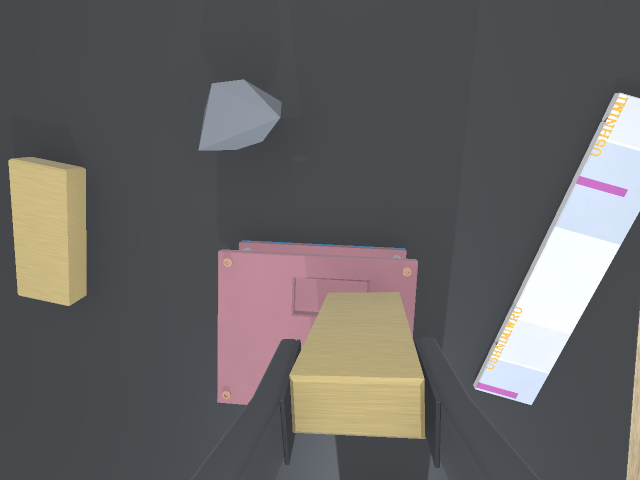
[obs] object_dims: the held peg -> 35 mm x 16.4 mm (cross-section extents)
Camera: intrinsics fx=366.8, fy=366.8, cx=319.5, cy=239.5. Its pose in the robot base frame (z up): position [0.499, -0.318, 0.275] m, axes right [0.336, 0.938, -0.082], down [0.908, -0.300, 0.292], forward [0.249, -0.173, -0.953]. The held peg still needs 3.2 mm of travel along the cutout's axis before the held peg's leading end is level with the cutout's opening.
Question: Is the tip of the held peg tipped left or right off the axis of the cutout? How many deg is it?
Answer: right, 4°
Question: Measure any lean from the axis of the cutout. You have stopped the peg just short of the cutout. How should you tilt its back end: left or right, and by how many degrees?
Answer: Right, 4°
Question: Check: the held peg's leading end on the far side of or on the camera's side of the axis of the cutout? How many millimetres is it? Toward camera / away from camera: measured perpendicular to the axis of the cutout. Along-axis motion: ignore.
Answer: far side, 3.4 mm
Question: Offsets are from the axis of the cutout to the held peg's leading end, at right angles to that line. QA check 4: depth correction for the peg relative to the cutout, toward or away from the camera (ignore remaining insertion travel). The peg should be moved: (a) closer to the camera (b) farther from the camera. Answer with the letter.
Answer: a
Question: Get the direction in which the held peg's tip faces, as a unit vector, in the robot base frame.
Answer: [0.19, -0.01, -0.98]
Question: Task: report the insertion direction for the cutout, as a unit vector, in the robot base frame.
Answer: [0.17, -0.06, -0.98]
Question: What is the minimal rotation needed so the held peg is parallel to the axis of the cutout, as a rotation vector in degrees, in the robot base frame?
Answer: [-3, 2, -1]
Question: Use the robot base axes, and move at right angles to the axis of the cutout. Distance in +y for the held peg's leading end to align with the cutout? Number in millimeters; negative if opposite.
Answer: -15.0
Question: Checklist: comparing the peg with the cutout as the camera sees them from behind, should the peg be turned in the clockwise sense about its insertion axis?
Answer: Yes
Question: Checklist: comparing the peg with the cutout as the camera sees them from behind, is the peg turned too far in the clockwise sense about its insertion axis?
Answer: No
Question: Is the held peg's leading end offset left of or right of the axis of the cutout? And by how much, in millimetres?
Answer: right, 17.0 mm
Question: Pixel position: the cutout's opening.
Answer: [330, 298]
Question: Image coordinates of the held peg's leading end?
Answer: [363, 307]
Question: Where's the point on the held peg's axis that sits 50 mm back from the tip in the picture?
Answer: [360, 347]
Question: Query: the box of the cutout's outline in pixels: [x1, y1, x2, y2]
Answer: [293, 278, 368, 319]
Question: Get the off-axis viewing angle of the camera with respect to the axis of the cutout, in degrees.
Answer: 16°
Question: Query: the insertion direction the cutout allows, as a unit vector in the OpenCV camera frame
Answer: [0.08, -0.12, 0.99]
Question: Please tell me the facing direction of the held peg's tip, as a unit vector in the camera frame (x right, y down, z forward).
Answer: [0.14, -0.11, 0.98]
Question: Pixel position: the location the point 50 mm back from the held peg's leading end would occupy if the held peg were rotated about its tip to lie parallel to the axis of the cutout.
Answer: [369, 348]
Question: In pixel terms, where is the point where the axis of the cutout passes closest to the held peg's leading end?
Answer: [329, 300]
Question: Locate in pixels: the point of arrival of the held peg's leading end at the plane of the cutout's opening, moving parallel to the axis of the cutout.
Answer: [363, 305]
